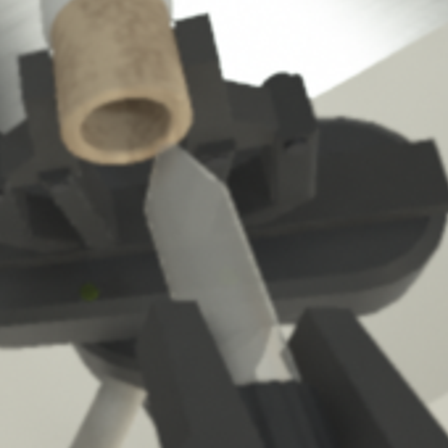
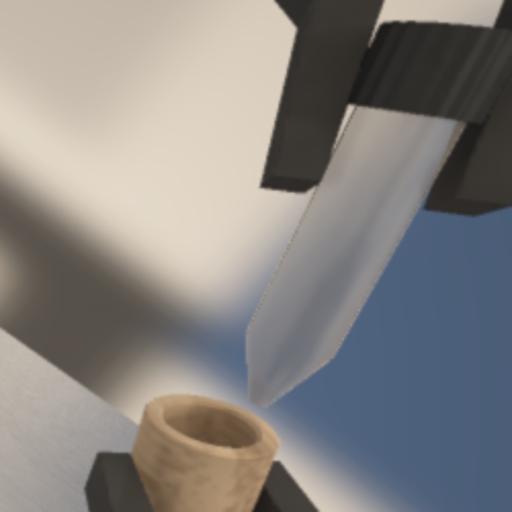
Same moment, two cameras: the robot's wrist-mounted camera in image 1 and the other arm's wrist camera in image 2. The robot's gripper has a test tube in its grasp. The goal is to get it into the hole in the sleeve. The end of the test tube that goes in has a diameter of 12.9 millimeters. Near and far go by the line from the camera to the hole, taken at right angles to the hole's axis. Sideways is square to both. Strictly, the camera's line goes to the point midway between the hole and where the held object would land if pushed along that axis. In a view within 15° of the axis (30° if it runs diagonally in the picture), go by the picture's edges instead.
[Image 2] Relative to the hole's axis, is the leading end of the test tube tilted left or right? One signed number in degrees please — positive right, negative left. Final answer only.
-5

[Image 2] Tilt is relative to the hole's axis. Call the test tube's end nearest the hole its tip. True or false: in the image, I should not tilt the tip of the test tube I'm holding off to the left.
True
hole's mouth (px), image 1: (125, 128)
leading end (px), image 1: (167, 148)
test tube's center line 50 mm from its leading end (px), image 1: (261, 420)
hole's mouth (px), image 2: (209, 422)
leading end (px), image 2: (257, 402)
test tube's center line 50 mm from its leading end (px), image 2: (420, 91)
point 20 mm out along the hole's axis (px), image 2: (245, 320)
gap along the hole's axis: 5.3 mm
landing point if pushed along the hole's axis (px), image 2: (247, 427)
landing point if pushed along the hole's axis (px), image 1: (162, 125)
